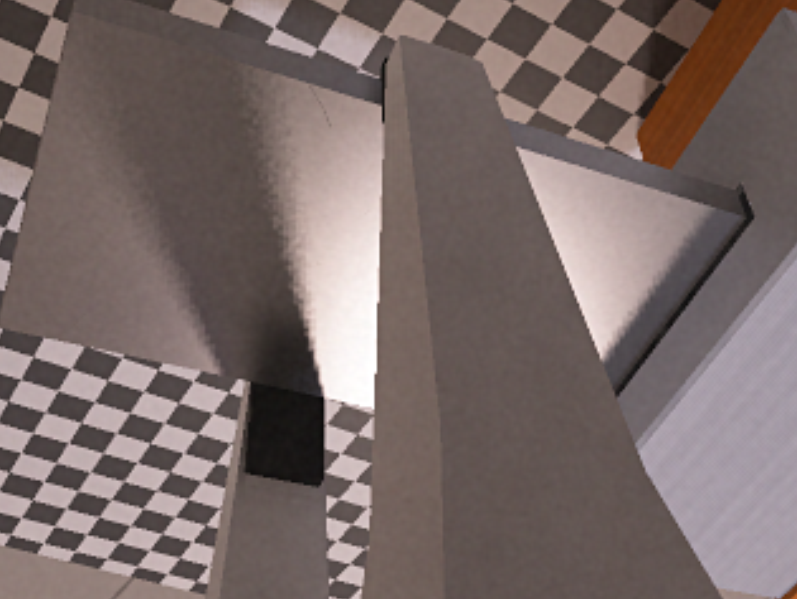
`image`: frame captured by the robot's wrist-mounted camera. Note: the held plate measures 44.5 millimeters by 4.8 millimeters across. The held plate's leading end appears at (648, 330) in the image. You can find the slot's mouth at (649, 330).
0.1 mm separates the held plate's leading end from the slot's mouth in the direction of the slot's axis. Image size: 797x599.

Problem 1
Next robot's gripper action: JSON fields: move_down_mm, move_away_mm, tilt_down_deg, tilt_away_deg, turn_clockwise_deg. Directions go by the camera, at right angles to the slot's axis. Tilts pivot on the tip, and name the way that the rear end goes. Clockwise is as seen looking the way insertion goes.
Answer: {"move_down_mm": -0.1, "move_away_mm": -0.1, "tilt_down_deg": 0, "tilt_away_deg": 0, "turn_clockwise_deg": 0}
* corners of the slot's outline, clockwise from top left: (739, 188), (750, 217), (572, 452), (567, 422)
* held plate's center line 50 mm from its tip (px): (262, 230)
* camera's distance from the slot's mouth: 14.8 cm
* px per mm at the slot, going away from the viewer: 3.8
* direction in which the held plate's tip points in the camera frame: [0.91, 0.25, 0.33]
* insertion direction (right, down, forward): [0.91, 0.25, 0.33]
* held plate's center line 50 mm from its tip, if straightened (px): (262, 230)
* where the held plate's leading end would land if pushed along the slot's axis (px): (649, 331)
